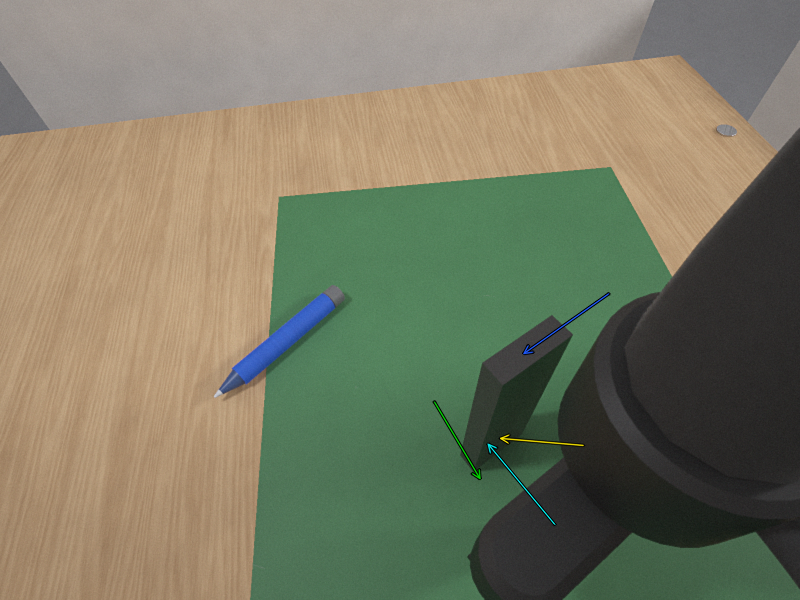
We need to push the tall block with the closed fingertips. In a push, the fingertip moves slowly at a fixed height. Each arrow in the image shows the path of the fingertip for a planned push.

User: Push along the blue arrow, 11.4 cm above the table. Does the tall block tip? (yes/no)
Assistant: yes
